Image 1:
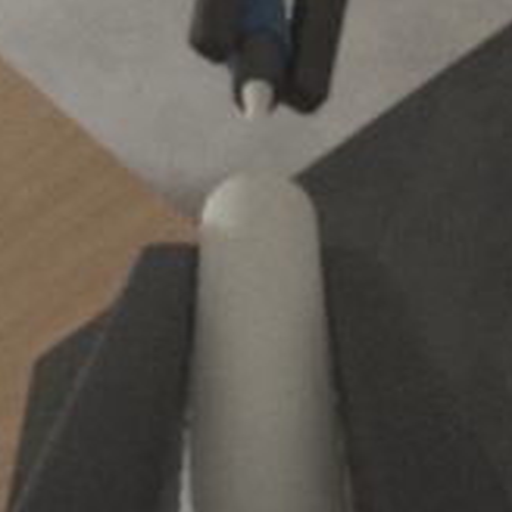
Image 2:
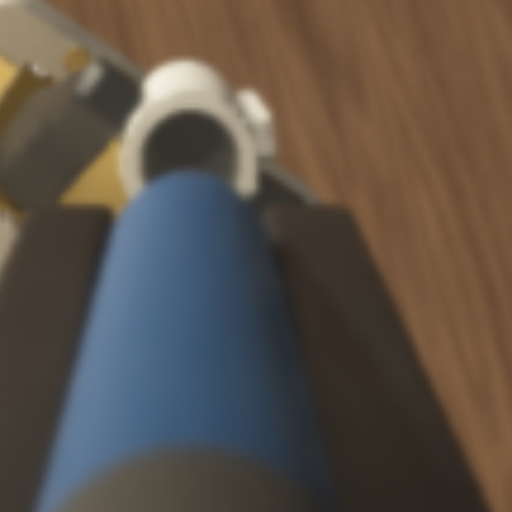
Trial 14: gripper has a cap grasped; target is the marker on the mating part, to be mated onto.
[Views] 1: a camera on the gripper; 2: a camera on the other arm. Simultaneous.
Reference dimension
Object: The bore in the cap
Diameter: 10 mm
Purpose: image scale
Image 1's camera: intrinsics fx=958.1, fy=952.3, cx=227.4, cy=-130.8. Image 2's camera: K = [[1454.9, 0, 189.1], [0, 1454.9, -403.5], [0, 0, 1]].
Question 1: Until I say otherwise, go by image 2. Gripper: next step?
It's lined up and straight, so guide it straight on.
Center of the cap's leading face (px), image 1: (258, 219)
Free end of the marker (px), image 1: (258, 120)
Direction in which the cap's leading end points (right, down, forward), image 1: [0.02, -0.25, 0.97]
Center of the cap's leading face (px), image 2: (189, 162)
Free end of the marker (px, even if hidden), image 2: (189, 204)
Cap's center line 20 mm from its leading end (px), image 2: (187, 140)
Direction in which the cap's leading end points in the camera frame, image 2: [0.01, -0.25, -0.97]
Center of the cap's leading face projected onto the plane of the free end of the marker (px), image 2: (189, 202)
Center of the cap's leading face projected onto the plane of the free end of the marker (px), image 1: (257, 121)
